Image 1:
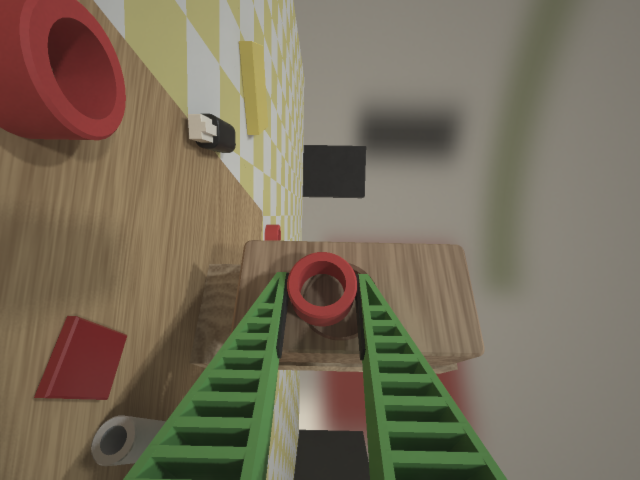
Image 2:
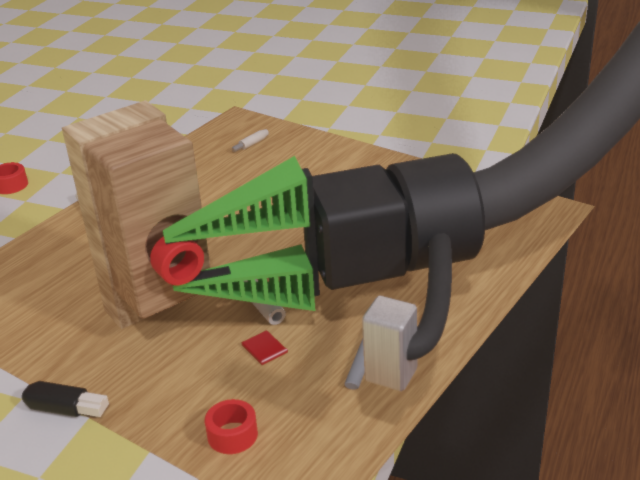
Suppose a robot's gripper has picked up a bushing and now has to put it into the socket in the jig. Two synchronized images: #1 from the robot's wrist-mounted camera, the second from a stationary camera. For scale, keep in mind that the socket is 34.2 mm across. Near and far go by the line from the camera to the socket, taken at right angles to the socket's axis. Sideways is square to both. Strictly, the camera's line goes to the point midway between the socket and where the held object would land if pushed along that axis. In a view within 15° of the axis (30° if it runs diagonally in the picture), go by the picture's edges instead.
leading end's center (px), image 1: (322, 294)
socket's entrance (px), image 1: (339, 298)
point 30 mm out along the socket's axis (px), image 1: (343, 275)
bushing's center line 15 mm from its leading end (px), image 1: (322, 283)
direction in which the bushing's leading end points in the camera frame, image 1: [0.01, 0.46, 0.89]
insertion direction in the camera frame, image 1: [-0.01, 0.46, 0.89]
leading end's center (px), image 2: (171, 253)
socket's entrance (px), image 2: (172, 241)
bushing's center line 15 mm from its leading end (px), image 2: (183, 264)
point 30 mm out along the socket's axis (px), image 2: (195, 263)
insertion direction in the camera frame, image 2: [-0.58, -0.43, 0.69]
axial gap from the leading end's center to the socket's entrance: 0.3 mm
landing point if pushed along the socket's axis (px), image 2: (171, 253)
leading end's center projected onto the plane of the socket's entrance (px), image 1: (322, 294)
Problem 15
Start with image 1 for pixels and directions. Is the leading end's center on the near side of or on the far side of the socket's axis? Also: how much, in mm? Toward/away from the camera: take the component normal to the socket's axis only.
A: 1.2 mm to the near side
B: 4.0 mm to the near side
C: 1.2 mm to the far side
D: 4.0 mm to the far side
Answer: C
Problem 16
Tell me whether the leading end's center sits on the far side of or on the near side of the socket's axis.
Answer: far side
